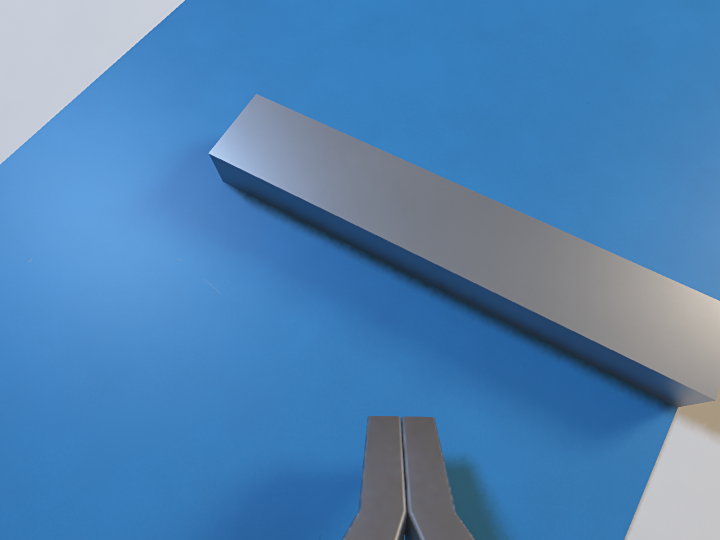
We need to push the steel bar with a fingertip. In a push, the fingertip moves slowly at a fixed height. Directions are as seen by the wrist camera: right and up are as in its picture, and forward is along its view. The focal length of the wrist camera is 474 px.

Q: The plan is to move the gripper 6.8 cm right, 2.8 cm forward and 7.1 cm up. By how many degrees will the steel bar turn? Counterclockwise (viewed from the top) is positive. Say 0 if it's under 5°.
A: 30
